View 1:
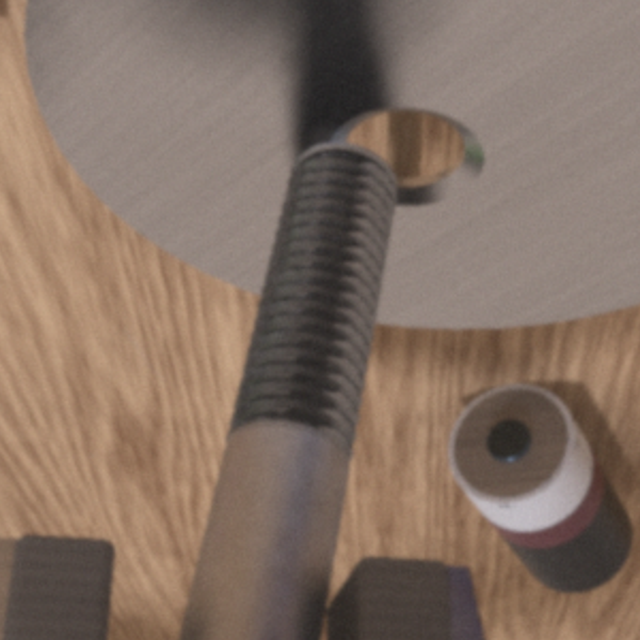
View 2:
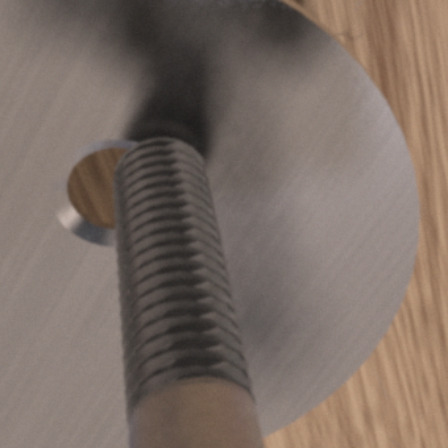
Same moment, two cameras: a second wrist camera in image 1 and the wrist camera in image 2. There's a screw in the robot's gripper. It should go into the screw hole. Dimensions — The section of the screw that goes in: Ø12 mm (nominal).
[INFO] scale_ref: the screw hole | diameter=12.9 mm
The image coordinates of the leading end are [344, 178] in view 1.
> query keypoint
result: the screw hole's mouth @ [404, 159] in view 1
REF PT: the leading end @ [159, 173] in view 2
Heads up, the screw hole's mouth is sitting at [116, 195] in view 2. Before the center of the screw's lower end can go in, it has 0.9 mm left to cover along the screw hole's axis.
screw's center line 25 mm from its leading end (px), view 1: [306, 363]
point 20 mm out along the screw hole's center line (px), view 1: [399, 317]
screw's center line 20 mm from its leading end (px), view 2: [175, 291]
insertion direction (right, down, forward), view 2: [-0.07, -0.44, 0.90]
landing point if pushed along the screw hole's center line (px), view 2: [159, 169]
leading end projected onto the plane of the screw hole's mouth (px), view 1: [345, 171]
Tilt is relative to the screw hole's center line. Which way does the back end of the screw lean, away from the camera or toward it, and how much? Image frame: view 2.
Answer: Away from the camera, 3.8 degrees.
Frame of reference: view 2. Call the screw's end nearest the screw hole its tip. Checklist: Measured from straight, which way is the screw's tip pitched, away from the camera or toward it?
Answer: The tip is pitched 3.8° toward the camera.
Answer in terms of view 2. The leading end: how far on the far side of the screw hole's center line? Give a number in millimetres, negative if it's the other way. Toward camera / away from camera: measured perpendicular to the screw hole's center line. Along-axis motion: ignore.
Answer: -5
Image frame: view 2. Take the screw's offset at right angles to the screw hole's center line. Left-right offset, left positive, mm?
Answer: -5 mm
